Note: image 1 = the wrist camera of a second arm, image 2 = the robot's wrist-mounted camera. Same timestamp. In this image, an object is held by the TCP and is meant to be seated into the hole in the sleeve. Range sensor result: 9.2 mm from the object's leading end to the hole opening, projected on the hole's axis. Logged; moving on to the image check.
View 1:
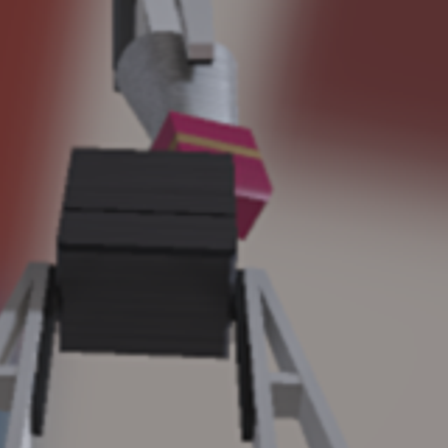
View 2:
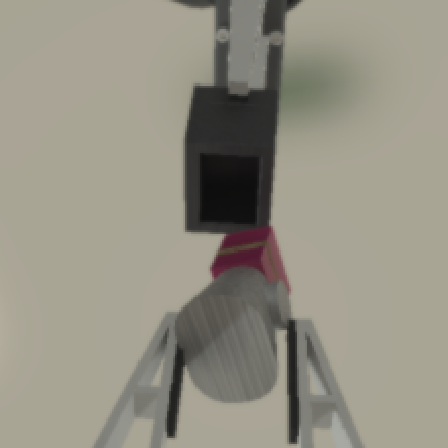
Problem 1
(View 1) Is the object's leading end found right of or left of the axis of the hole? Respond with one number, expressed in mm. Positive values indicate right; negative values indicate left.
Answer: 11
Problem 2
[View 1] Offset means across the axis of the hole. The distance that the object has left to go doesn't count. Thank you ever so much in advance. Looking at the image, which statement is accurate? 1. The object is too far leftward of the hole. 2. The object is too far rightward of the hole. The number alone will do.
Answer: 2
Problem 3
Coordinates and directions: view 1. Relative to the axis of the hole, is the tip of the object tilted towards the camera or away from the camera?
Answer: Away
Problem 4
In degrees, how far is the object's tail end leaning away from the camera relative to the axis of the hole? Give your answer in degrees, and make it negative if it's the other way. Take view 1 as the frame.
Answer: -8
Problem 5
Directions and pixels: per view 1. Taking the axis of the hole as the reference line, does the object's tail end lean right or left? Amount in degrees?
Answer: Left, 12 degrees
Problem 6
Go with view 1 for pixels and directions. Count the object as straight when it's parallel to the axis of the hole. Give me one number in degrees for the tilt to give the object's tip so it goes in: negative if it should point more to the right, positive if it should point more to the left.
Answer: +12°
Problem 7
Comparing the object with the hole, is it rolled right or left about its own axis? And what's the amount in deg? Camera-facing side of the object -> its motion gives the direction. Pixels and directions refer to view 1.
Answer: Right, 20 degrees
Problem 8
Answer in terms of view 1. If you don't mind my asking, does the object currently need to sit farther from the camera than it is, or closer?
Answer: closer
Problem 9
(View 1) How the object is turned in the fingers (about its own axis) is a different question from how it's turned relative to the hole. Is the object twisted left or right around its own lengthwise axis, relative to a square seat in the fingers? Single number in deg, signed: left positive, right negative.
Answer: -19
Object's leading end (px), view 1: [220, 214]
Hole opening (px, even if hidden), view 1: [151, 202]
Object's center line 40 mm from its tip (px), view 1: [176, 75]
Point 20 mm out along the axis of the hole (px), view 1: [155, 137]
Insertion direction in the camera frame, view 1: [-0.04, 0.59, -0.81]
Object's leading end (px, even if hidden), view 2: [259, 258]
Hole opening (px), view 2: [228, 191]
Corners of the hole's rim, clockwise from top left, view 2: [199, 154], [260, 157], [255, 226], [198, 222]
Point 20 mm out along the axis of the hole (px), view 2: [223, 244]
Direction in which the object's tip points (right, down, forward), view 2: [0.17, -0.50, 0.85]
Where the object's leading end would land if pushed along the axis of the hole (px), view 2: [260, 234]
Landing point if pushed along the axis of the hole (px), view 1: [221, 245]
